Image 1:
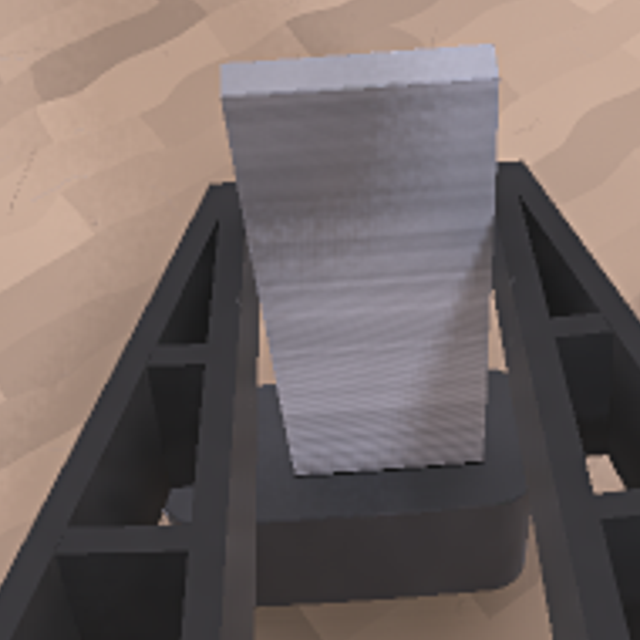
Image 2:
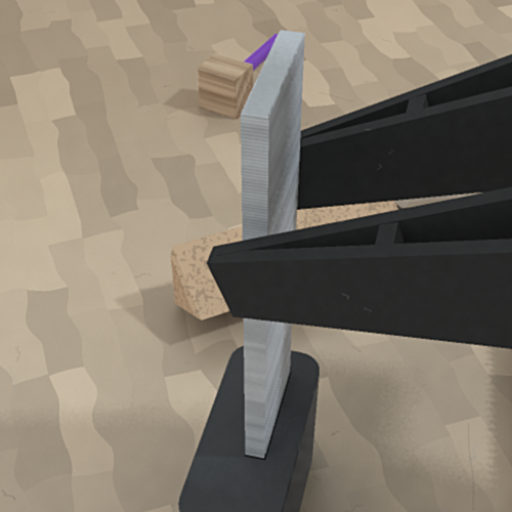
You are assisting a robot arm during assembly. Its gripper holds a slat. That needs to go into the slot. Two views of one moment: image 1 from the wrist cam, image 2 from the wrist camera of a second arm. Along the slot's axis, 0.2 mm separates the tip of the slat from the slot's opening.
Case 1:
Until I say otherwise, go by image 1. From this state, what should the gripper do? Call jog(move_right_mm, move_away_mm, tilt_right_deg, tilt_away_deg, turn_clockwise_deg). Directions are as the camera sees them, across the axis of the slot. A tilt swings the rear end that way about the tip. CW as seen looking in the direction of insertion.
jog(0.0, -0.1, 0, 0, 0)

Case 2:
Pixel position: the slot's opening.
(388, 456)

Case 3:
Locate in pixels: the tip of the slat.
(388, 455)

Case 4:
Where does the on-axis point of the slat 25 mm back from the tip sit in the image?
(381, 366)

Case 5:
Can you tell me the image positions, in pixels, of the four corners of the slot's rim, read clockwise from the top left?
(292, 447), (481, 433), (485, 463), (293, 477)

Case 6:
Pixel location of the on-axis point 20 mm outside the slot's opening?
(382, 386)

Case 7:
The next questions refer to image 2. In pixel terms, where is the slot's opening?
(268, 412)

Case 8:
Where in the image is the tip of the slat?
(268, 411)

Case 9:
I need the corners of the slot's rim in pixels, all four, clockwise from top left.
(271, 368), (291, 371), (265, 460), (244, 455)

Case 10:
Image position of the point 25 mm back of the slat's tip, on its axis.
(269, 329)

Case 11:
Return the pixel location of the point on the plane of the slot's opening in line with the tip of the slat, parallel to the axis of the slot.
(268, 412)

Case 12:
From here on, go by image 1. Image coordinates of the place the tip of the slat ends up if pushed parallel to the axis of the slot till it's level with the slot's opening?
(388, 456)
